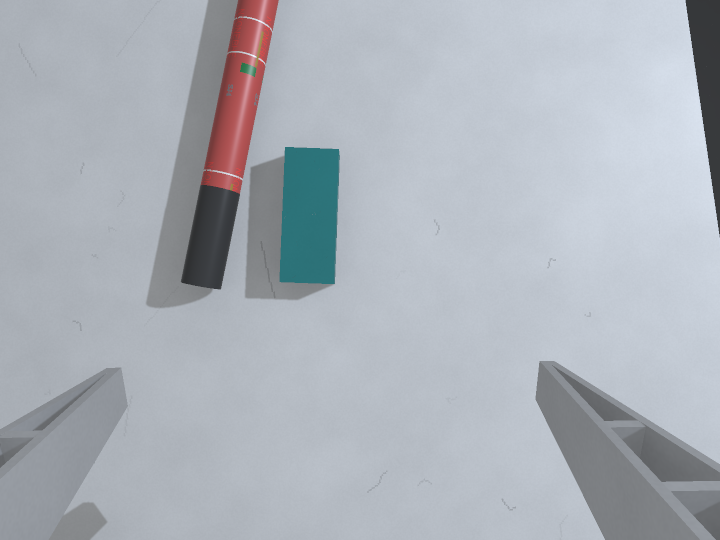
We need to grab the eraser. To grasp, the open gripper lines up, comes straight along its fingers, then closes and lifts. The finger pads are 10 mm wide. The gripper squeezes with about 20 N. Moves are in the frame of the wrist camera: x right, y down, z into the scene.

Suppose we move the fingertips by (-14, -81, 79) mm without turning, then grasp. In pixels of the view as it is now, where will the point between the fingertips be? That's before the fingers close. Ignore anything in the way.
(306, 124)

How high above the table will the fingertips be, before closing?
27 mm

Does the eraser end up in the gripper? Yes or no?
No

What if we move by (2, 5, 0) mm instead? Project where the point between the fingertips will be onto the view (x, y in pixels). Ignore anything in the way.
(339, 403)

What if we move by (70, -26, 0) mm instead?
(638, 270)

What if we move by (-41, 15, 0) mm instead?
(153, 449)

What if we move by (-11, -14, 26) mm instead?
(298, 312)

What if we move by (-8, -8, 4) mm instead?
(298, 347)

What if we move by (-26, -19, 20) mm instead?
(236, 295)

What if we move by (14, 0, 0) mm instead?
(393, 383)
